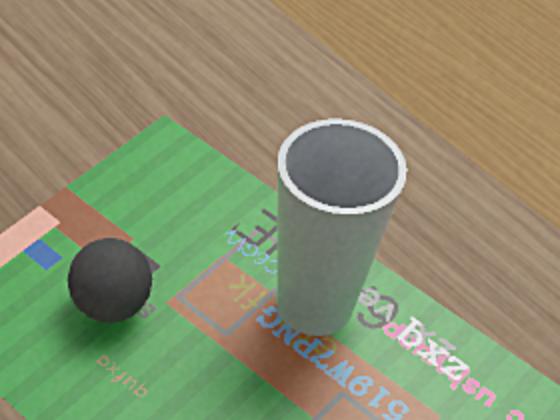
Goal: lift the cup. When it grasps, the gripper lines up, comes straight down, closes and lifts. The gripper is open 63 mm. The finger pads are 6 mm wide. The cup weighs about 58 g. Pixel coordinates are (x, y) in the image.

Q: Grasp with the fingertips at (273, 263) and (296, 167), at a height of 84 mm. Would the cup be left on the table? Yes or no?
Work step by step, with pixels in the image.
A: Way in: a finger hits the cup at (307, 129).
Answer: Yes
